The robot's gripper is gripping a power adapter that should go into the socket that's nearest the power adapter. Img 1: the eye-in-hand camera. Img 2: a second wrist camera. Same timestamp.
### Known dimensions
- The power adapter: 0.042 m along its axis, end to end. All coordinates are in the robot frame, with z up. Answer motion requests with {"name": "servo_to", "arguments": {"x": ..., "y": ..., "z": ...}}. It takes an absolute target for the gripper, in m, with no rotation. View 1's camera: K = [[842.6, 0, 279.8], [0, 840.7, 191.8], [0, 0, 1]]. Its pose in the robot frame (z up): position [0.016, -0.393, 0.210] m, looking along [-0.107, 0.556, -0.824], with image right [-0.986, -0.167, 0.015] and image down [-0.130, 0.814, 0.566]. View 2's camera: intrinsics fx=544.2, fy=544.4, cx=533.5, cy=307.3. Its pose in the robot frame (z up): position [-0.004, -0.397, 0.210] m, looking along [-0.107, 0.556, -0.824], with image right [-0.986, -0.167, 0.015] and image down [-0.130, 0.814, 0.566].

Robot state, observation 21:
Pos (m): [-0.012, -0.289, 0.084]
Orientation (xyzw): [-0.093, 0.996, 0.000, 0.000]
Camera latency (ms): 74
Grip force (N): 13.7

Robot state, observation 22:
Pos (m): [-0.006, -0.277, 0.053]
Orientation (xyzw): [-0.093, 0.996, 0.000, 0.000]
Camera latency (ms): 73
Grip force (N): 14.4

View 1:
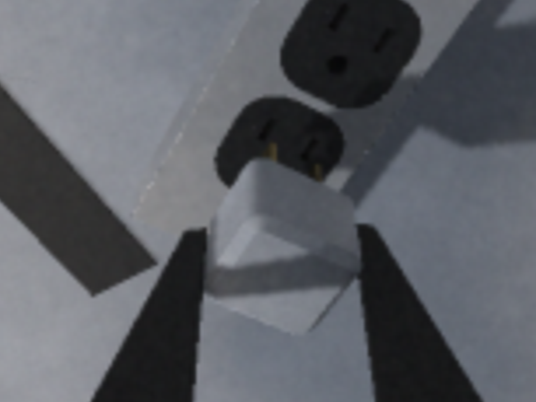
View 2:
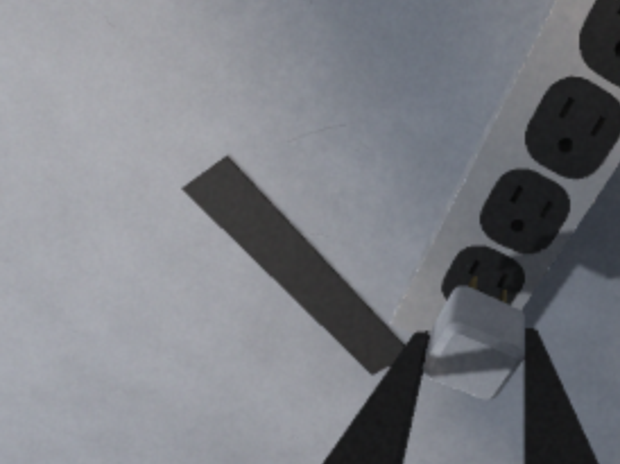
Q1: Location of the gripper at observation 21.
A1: [-0.012, -0.289, 0.084]
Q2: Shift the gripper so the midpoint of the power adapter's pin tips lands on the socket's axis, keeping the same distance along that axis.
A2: {"name": "servo_to", "arguments": {"x": -0.006, "y": -0.277, "z": 0.053}}
